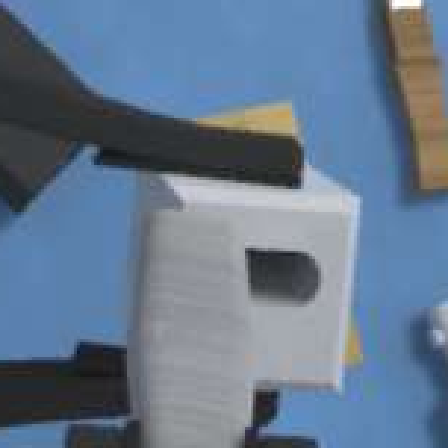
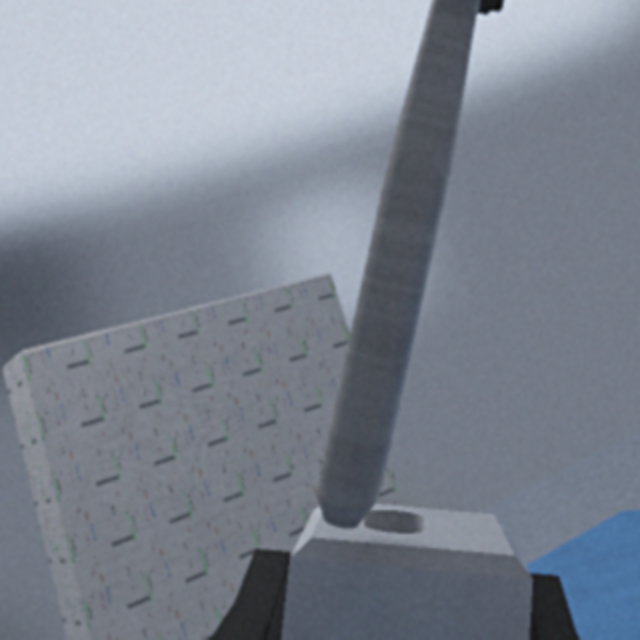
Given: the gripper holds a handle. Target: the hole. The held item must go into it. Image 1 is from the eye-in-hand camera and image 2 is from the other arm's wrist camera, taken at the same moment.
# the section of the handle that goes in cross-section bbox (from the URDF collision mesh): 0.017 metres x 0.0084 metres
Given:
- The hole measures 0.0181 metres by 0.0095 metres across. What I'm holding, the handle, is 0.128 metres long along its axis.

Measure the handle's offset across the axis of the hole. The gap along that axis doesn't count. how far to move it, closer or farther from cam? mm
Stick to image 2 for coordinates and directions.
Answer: farther, 14.8 mm
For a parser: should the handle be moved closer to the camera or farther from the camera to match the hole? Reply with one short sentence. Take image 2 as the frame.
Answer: It should be moved farther from the camera.
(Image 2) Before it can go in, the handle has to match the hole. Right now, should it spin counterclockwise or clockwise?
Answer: counterclockwise
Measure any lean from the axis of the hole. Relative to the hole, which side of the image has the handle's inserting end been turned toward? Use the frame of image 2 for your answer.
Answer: Left
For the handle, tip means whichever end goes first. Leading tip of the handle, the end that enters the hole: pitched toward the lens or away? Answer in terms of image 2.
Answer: Away
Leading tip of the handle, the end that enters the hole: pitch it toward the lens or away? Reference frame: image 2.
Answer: Toward the lens
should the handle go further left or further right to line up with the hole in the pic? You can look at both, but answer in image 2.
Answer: further right
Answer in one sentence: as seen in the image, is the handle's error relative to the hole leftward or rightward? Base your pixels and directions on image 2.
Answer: Its error is leftward.
